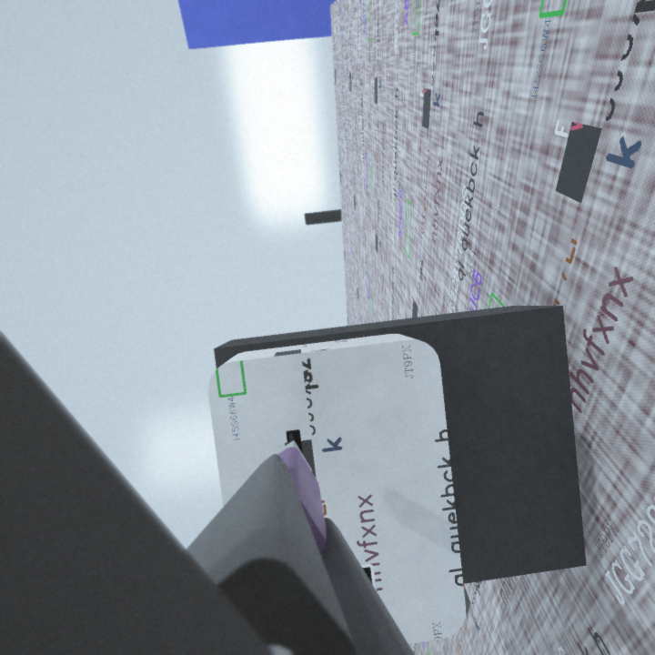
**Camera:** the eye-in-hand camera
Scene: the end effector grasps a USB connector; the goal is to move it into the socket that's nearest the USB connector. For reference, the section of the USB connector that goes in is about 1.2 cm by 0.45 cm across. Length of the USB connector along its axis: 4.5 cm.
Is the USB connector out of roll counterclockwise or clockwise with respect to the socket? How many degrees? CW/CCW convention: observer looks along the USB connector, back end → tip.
24° counterclockwise
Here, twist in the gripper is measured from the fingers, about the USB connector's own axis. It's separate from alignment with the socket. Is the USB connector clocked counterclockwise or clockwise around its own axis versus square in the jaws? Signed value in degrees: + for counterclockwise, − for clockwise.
-8
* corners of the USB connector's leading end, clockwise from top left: (282, 447), (293, 440), (312, 470), (300, 477)
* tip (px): (297, 458)
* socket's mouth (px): (294, 447)
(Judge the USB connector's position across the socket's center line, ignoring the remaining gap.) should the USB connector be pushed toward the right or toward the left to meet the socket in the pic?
toward the left
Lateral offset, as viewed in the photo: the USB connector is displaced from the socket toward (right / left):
Right
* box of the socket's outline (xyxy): [285, 429, 304, 465]
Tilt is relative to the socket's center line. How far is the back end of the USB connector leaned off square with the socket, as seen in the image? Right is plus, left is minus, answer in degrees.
2°
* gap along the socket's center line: 9.4 mm
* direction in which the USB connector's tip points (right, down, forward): [-0.07, -0.02, 1.00]
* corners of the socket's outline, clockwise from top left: (285, 431), (299, 429), (304, 463), (290, 465)
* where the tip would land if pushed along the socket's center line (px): (297, 448)
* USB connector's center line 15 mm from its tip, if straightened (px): (296, 477)
